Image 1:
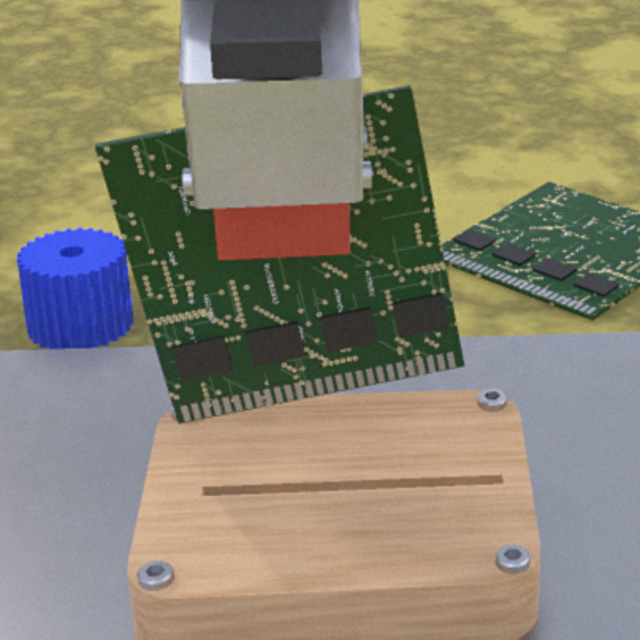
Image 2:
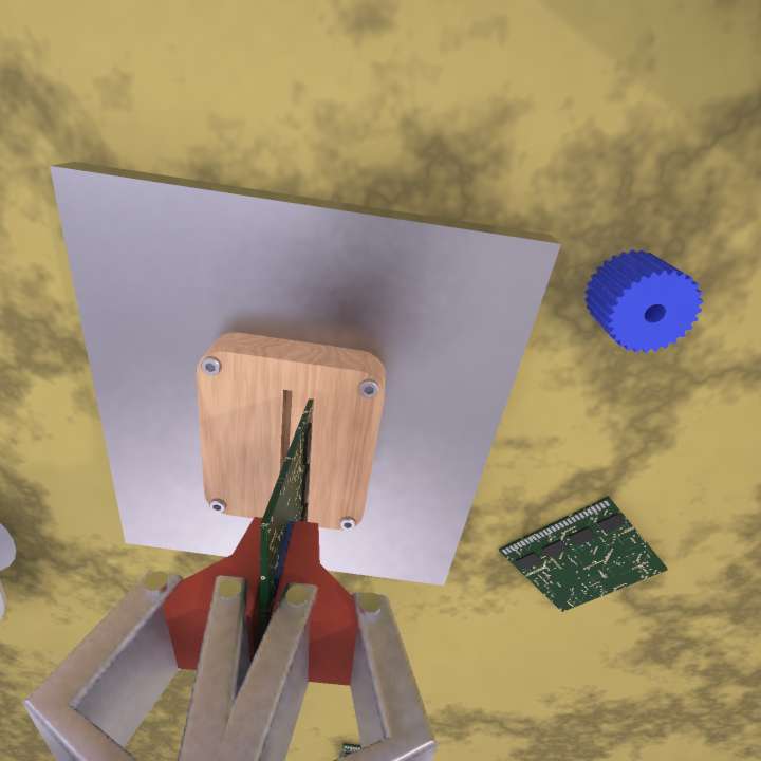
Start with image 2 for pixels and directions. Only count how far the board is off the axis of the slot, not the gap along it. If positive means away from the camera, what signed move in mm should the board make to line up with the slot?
+7.3 mm

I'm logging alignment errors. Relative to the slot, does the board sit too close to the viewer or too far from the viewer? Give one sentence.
It sits too close to the viewer.

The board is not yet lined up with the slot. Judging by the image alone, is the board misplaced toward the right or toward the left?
Toward the right

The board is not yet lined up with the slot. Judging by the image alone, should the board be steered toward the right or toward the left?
Toward the left

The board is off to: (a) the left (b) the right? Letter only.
b

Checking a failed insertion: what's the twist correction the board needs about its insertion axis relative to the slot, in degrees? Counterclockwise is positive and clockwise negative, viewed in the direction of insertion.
-3°

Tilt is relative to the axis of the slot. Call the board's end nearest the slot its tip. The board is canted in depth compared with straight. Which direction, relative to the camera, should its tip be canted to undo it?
Toward the camera

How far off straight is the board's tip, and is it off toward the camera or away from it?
9°, away from the camera

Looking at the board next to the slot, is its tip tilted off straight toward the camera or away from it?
Its tip is tilted off away from the camera.
